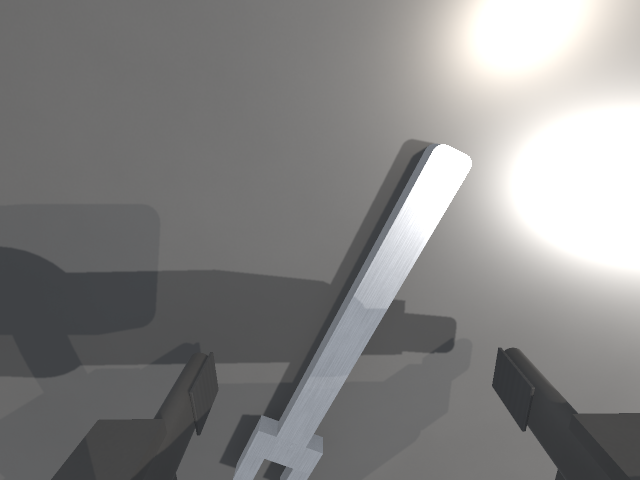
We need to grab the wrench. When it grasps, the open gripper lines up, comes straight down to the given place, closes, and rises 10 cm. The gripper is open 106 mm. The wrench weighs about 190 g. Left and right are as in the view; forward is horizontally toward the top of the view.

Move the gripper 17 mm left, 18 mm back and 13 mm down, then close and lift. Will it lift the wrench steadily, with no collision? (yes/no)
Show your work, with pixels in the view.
Open fingertips: (189, 384) and (432, 381)
Their height above the table: 5 mm
Way in: clear.
The fingers overlap it by 4 mm from their tips.
Width at the pads: 24 mm
Once gripped, the pads press on it head-on.
Weight: about 190 g
Center of mass: (334, 359), 12 mm horizontally from the middle of where it's gripped
The pads can hold that.
Answer: yes
